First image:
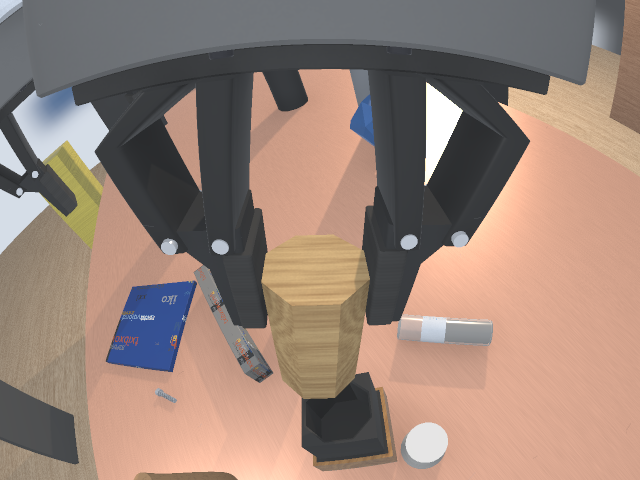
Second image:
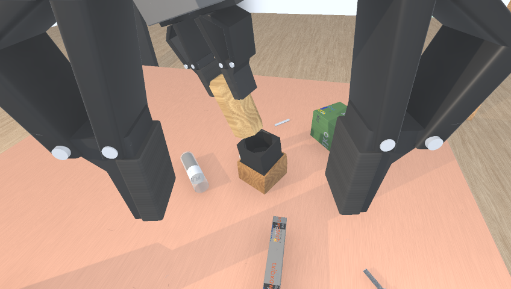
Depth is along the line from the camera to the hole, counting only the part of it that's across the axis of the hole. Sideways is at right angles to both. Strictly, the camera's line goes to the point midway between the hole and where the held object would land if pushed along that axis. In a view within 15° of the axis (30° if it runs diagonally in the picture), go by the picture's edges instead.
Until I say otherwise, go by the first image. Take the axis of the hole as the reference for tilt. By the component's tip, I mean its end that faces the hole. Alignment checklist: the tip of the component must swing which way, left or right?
right
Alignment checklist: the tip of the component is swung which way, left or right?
left
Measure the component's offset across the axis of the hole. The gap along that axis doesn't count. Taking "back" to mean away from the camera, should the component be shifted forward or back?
forward
